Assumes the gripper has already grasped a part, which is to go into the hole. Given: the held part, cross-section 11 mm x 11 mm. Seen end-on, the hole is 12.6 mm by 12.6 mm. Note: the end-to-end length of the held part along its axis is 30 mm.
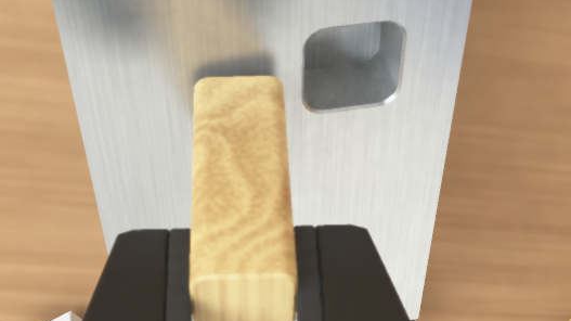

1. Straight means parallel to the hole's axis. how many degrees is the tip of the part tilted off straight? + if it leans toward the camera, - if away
+3°
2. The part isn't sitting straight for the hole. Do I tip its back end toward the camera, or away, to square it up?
Toward
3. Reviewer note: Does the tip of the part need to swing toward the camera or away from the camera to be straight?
The tip needs to swing 3° away from the camera.
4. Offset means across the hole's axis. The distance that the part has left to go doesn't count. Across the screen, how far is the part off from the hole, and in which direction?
15.2 mm to the left
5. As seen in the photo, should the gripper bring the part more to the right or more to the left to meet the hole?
It should bring it more to the right.
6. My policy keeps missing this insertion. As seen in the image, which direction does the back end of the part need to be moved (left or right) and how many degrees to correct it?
Right, 9 degrees
